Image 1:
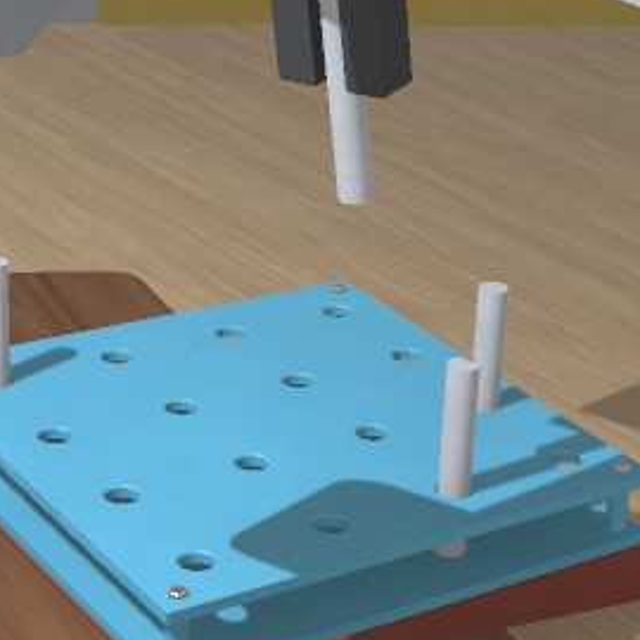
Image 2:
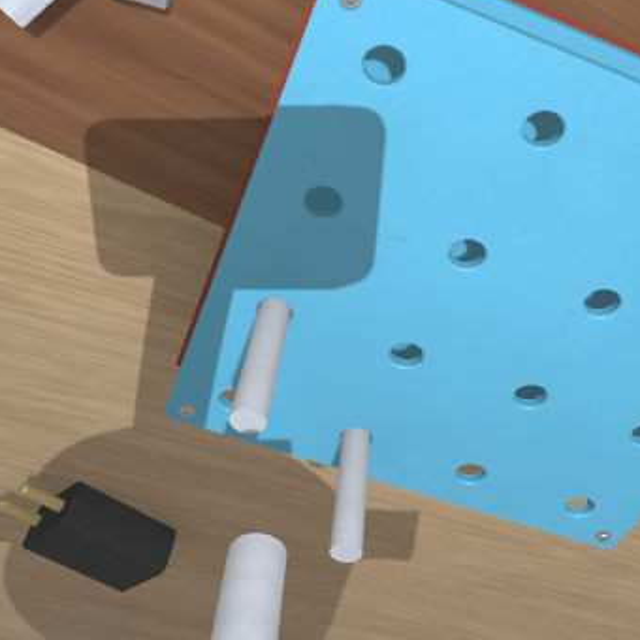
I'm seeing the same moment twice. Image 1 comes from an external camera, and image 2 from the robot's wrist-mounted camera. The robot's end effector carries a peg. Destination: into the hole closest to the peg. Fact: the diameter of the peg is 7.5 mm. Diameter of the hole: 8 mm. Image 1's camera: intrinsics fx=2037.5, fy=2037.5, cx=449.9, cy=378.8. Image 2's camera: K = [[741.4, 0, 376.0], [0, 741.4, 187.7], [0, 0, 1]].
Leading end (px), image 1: (356, 196)
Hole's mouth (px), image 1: (330, 523)
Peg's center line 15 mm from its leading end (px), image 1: (350, 129)
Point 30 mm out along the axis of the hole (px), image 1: (337, 401)
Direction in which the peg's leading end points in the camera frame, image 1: [0.06, 0.87, 0.49]
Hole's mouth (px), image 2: (322, 203)
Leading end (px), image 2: (257, 554)
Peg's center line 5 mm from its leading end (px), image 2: (252, 589)
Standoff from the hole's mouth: 76 mm
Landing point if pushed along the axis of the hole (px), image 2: (323, 215)
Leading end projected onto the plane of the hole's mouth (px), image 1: (339, 518)
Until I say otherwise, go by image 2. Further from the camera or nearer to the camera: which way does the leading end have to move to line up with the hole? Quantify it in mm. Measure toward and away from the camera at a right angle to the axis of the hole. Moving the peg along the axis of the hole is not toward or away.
3 mm nearer
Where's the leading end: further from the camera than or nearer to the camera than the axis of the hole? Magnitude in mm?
3 mm further
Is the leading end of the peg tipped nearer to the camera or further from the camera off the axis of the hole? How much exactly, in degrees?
9° further
